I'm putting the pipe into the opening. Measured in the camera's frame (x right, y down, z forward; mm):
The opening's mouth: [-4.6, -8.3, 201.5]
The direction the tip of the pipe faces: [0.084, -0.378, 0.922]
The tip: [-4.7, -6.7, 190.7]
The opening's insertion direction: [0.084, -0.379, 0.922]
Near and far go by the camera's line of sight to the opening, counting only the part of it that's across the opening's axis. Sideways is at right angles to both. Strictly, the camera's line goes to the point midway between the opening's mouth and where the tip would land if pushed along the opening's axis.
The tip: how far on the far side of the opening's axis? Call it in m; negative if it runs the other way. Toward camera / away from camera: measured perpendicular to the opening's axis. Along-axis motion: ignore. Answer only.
-0.003
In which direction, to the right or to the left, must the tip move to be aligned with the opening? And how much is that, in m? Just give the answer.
0.000 m
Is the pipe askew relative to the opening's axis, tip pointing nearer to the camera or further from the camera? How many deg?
0.0°
